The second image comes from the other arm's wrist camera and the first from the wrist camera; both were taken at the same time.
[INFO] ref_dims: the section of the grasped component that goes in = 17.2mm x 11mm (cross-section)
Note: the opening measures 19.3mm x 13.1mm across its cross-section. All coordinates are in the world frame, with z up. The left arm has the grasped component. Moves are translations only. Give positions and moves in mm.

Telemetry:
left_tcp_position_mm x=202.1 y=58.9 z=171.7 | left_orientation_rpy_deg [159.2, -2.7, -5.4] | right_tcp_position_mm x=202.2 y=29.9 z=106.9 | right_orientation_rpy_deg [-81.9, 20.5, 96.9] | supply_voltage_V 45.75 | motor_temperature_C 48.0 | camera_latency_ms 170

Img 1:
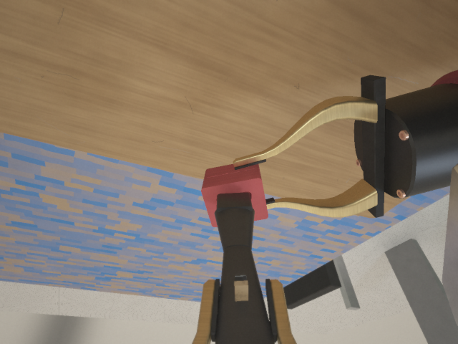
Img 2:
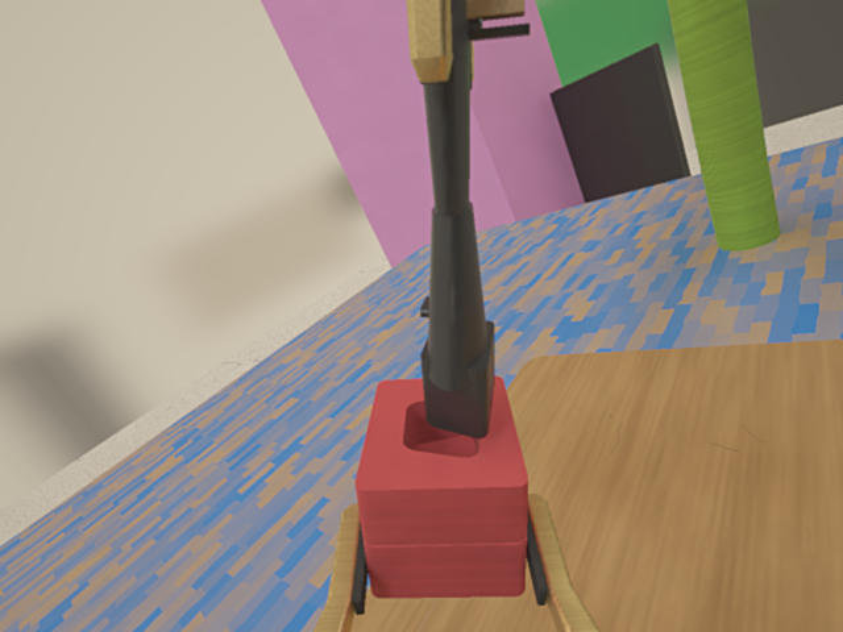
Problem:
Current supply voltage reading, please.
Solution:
45.75 V

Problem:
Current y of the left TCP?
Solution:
58.9 mm
